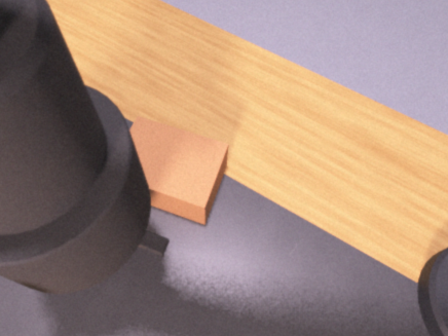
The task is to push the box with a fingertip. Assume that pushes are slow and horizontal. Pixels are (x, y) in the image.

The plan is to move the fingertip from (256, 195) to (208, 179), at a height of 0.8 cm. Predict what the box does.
It slides along with almost no turn.
